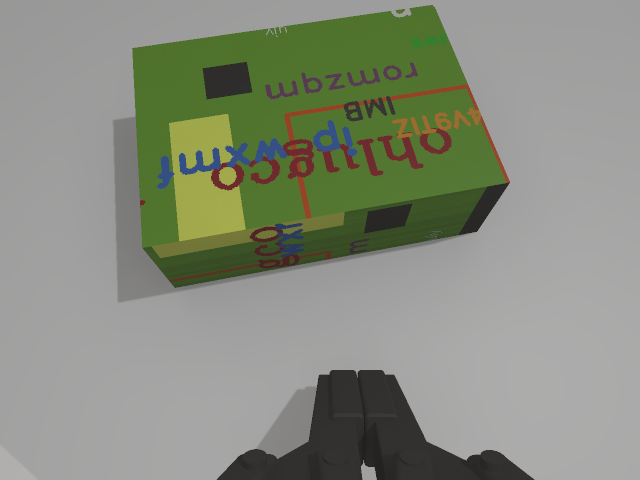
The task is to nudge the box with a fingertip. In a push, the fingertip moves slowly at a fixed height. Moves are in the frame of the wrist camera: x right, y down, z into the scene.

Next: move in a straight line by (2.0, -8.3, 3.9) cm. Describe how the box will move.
It slides, and turns counterclockwise by about 40° (seen from above).

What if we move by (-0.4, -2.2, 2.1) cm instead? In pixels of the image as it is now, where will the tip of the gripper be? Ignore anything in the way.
(338, 302)

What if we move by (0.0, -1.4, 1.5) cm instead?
(352, 331)

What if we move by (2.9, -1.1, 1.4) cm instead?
(449, 341)
